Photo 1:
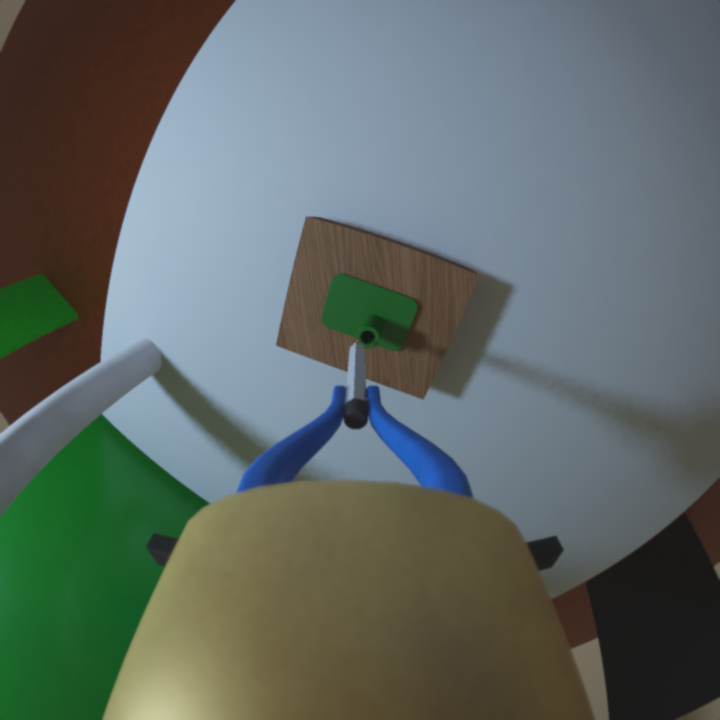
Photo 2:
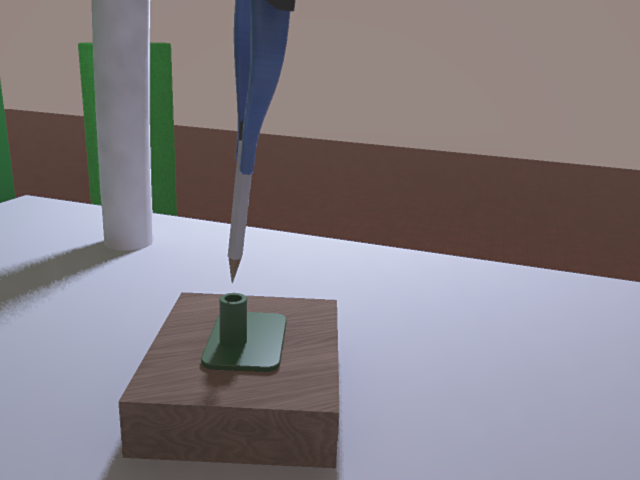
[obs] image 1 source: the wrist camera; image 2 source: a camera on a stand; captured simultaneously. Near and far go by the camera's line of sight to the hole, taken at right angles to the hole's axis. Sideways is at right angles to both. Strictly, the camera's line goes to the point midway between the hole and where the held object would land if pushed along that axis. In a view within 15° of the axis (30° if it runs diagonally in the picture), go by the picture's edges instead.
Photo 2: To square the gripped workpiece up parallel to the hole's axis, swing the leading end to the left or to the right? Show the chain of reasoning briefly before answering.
Leading end at (232, 282)
50 mm back along its center line: (239, 213)
If it were straight, that would be at (232, 208)
The difference has a component of 7.5 px to the right
At about 1.65 px/mm, that's 7.5 / 1.65 = 4.5 mm
Its tail end leans asin(4.5 / 50) = 5° that way, so its leading end points to the left
Answer: Right

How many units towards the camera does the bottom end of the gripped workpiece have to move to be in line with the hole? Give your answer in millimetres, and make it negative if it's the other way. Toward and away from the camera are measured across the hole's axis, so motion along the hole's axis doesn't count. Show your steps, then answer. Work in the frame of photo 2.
Photo 2: leading end at (232, 282), hole at (233, 298)
Photo 1: leading end at (357, 340), hole at (367, 337)
Let g be the gap along the axis, d the offset away from photo 2's camera, and s the offset to the right in photo 2
s ≈ -0.6 mm
In photo 2 it looks 9.8 mm out along the axis: 0.91 g + 0.42 d = 9.8
In photo 1 it looks -5.8 mm across the axis (right is positive): -0.97 d - 0.25 s = -5.8
Solving: g = 7.9 mm, d = 6.1 mm
Answer: 6.1

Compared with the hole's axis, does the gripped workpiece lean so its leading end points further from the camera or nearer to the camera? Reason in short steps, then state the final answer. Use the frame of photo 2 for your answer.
If it were straight, the gripped workpiece would be seen about 67° from end-on
It's seen about 57° from end-on
Its tail end leans 67 - 57 = 10° nearer to the camera, so its leading end points further from the camera
Answer: Further
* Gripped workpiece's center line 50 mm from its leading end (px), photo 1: (356, 367)
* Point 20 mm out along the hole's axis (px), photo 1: (363, 347)
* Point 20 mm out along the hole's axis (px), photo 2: (233, 269)
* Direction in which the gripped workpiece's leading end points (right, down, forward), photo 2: [-0.16, 0.87, 0.47]
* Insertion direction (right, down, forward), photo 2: [-0.05, 0.94, 0.33]
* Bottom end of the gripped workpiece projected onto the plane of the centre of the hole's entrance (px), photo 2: (232, 294)
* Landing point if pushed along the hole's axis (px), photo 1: (359, 336)

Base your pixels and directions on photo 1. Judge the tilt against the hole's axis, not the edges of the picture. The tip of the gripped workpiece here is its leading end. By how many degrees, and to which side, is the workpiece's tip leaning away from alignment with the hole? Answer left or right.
8 degrees, left
